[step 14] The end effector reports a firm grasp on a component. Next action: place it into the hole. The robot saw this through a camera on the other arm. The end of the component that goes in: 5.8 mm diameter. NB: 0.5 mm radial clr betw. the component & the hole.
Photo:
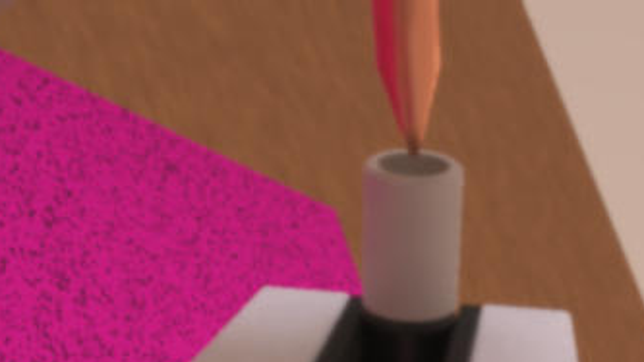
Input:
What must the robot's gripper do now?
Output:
Swing the component's rear end 4.8° right and 5.2° away from the camera, pivoting on its tip. Then slide it straight in.
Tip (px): x=413, y=155
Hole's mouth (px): x=413, y=164
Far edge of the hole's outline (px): x=414, y=152
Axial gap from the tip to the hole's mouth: 1 mm
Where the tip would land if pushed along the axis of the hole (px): x=413, y=163
